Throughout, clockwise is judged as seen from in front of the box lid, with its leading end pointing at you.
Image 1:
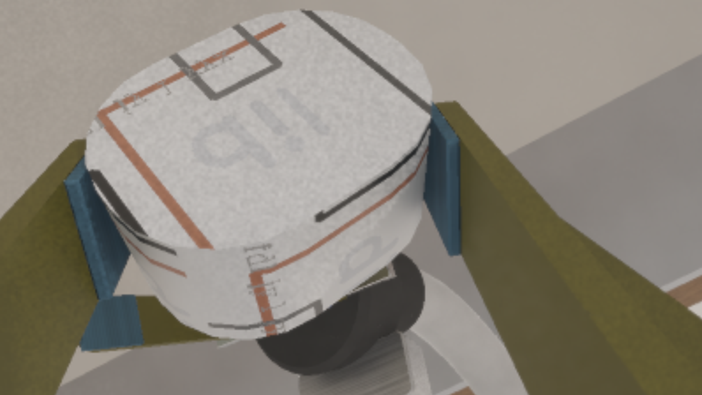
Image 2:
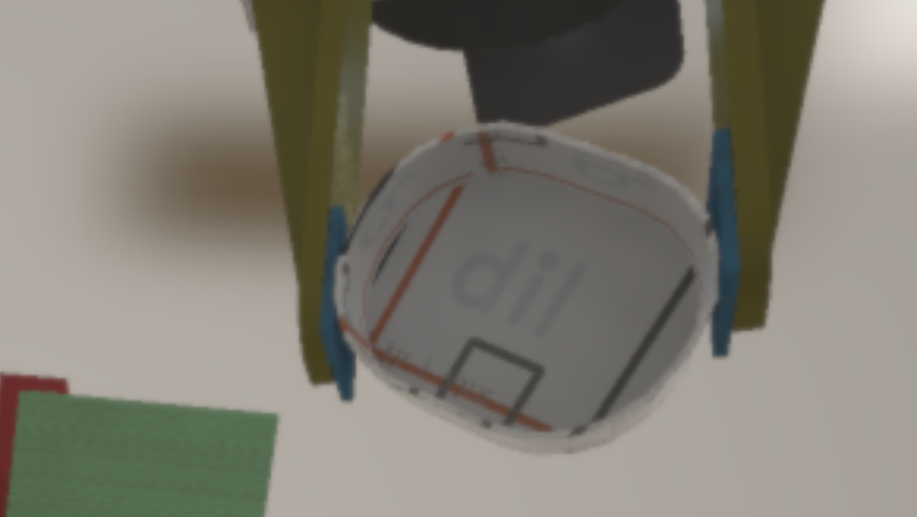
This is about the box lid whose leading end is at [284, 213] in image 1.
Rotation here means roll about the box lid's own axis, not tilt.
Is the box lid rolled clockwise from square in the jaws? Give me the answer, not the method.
yes
